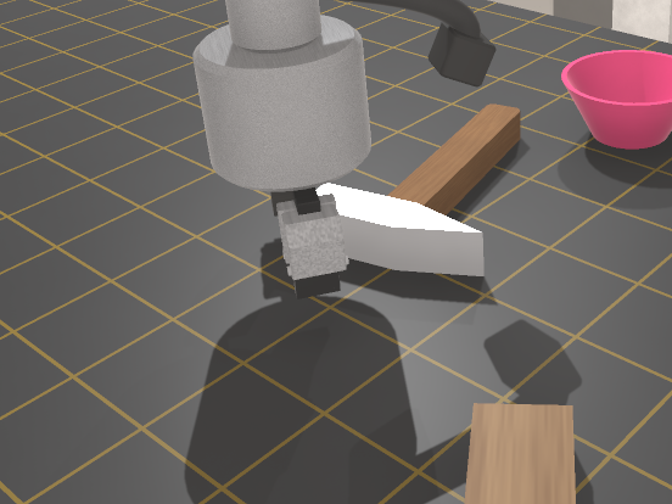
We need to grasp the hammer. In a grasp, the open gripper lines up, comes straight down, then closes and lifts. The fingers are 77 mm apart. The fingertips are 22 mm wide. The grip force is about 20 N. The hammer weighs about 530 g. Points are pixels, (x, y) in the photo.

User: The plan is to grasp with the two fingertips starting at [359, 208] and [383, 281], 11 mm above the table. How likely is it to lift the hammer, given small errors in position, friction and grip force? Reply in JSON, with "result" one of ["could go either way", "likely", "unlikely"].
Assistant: {"result": "could go either way"}
